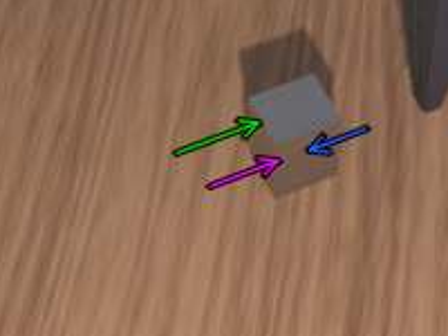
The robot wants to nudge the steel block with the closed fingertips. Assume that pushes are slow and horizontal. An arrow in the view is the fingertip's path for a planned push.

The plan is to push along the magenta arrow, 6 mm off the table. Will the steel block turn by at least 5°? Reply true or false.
false
